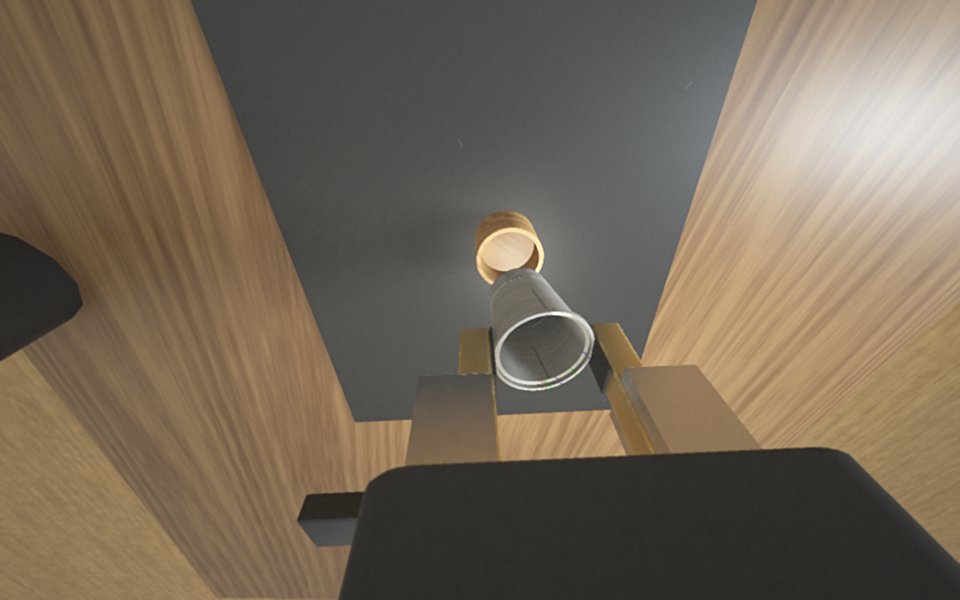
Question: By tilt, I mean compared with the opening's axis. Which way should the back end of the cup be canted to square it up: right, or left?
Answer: It should be canted left.
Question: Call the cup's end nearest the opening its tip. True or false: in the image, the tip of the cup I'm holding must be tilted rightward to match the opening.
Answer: True
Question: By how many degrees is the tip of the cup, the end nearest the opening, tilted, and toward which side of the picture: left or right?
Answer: 6° to the left
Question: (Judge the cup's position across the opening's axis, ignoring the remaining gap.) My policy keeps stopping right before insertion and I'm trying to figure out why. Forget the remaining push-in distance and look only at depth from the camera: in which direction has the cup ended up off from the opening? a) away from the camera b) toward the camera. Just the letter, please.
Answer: a
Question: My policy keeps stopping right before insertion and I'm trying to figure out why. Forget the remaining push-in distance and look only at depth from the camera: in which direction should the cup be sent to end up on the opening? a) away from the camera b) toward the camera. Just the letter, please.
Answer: b
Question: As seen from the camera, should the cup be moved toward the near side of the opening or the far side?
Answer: near
